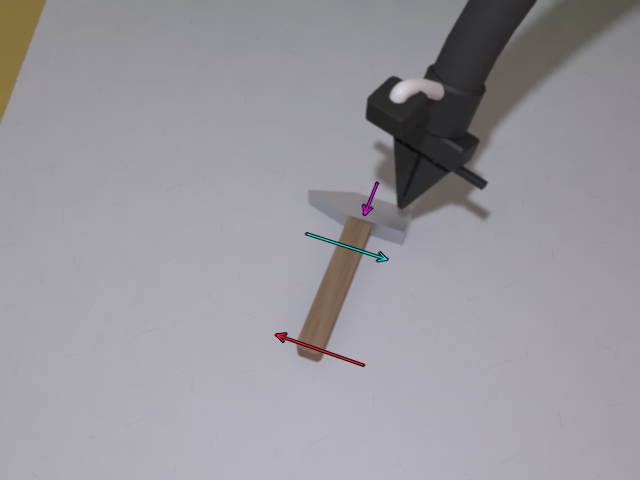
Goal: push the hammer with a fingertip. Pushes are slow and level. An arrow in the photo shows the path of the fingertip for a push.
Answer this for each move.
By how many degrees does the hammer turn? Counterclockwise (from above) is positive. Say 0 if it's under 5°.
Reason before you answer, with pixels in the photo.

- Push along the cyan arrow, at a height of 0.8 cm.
Center of mass: [364, 221]
Path: [306, 233] to [386, 259]
Looking along the push, its line passes 3.2 cm right of the center of mass.
Pushing on the right turns it counterclockwise.
Answer: 59
